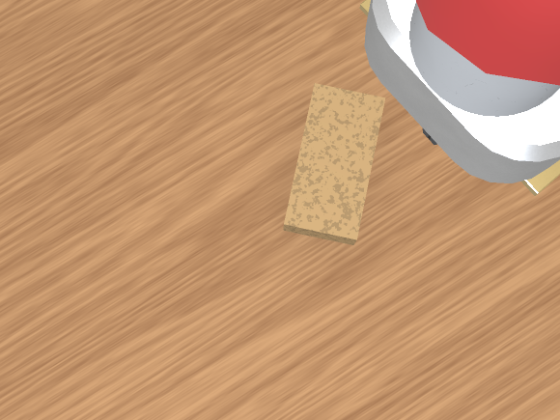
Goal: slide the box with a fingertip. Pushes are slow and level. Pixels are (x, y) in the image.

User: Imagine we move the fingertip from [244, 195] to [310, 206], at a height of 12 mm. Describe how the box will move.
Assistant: It slides, and turns counterclockwise by about 15° (seen from above).
